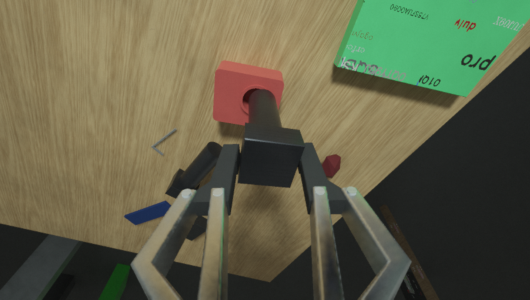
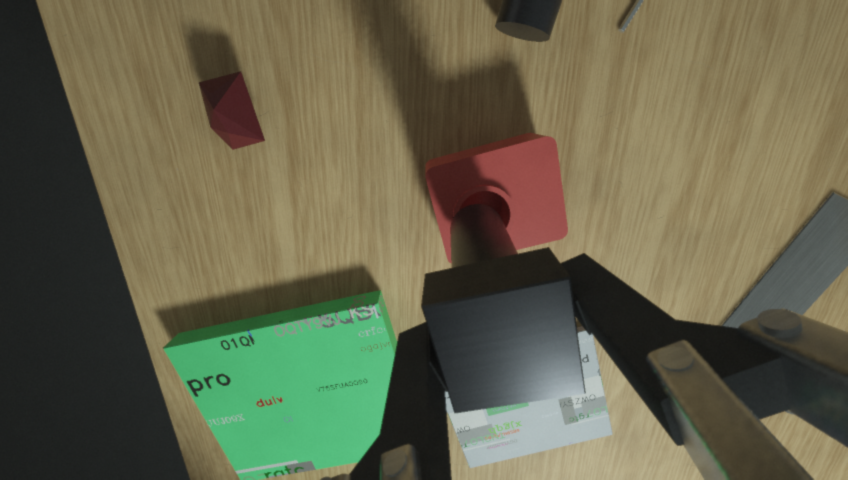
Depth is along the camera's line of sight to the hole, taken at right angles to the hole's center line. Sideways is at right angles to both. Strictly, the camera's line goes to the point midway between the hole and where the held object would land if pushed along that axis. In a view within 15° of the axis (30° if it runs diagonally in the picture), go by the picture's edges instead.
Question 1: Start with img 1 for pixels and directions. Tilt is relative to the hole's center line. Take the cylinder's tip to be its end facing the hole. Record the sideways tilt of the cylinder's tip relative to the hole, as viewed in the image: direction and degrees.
Left, 3°
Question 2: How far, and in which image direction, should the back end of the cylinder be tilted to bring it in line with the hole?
3° to the left
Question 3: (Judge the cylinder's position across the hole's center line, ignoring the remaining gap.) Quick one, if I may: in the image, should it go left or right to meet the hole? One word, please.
left
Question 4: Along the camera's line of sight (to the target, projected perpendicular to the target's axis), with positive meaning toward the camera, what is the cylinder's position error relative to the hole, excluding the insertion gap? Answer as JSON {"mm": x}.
{"mm": 2.5}
